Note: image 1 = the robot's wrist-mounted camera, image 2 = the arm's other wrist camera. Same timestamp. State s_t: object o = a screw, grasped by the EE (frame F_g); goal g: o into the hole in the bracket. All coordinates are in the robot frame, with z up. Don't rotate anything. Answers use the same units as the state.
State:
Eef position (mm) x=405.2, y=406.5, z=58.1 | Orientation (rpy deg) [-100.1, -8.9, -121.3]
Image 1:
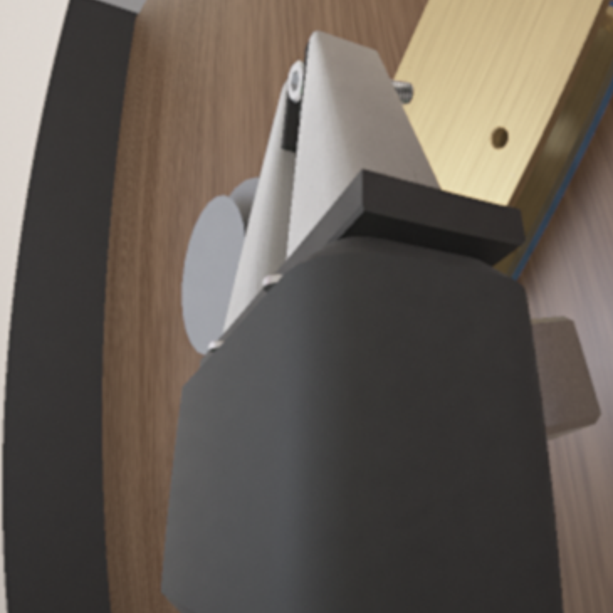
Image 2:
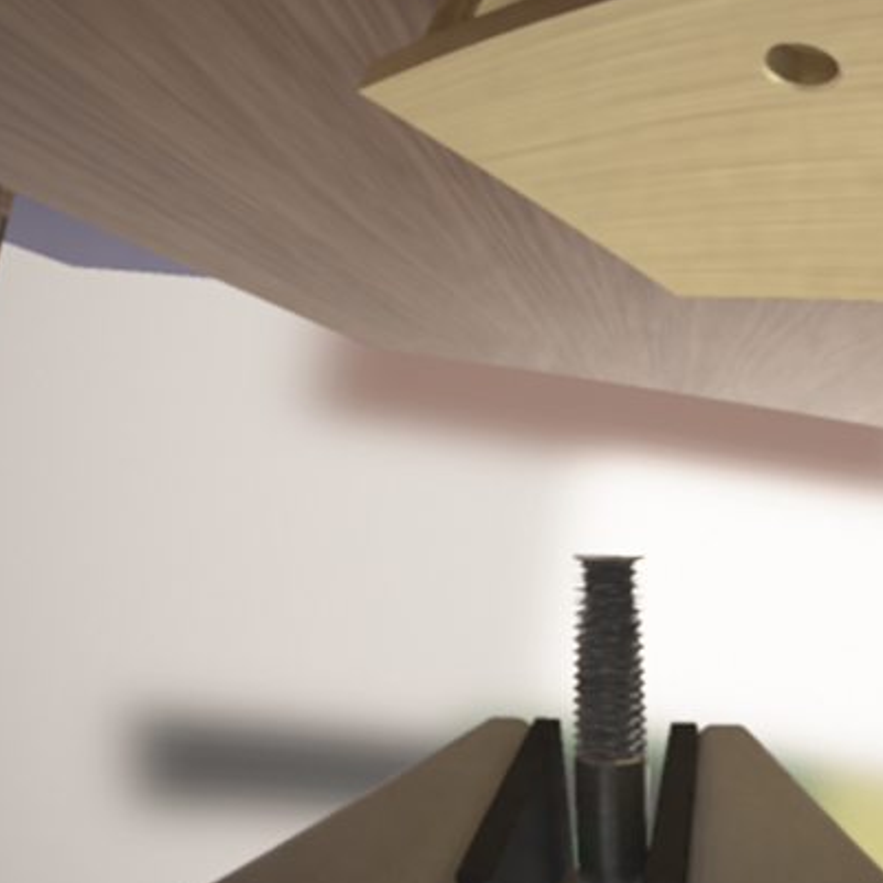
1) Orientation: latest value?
[-100.1, -8.9, -121.3]
